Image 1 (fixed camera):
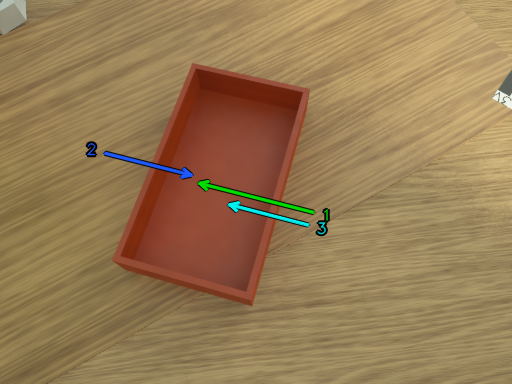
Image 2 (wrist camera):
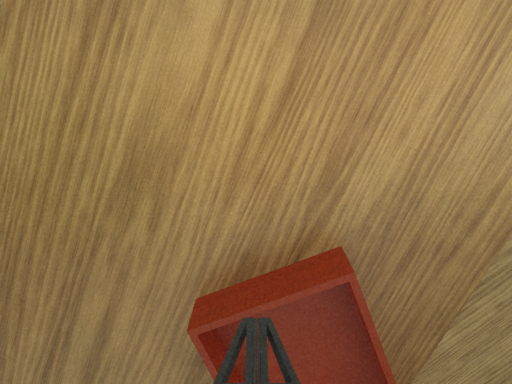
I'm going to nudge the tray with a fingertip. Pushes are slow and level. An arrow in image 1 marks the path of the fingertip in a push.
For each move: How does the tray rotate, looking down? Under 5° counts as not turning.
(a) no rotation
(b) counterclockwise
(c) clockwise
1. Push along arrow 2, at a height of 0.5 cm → a
